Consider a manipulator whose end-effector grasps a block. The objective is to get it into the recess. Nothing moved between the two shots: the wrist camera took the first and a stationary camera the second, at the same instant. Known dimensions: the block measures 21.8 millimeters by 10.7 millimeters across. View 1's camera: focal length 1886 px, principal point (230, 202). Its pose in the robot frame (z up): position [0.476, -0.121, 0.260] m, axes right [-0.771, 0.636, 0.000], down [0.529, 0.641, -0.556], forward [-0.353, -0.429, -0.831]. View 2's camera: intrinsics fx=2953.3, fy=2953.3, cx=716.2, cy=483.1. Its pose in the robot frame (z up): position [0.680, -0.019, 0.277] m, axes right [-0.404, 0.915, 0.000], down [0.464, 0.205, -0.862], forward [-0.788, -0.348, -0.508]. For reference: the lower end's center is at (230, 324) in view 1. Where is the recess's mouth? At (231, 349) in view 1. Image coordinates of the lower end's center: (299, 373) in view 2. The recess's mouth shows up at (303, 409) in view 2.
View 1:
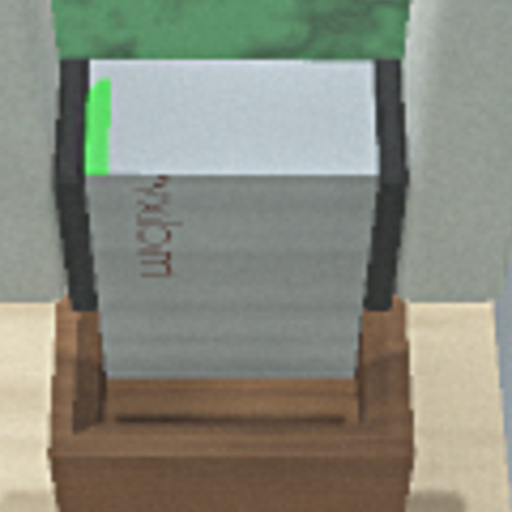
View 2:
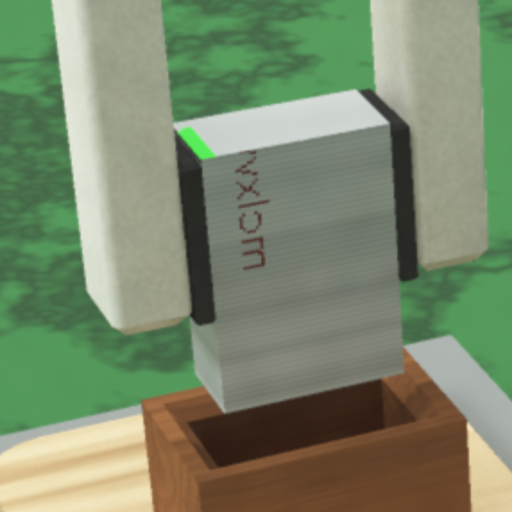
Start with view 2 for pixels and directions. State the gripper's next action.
It's lined up and straight, so slide it straight in.
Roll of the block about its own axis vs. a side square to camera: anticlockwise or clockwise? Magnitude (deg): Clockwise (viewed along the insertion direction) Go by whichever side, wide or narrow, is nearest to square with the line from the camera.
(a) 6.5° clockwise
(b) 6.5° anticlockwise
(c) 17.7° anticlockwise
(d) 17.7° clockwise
c
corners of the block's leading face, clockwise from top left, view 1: (110, 273), (349, 274), (354, 378), (106, 377)
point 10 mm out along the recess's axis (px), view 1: (231, 293)
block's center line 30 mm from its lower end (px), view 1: (231, 127)
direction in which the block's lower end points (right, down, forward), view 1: [0.00, 0.56, 0.83]
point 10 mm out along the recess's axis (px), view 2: (296, 333)
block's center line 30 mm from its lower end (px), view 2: (281, 135)
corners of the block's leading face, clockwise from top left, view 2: (195, 373), (371, 335), (404, 373), (224, 413)
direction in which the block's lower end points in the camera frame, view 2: [0.00, 0.86, 0.51]
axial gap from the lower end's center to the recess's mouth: 0.0049 m
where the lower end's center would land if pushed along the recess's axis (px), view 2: (302, 410)
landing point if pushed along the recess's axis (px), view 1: (230, 351)
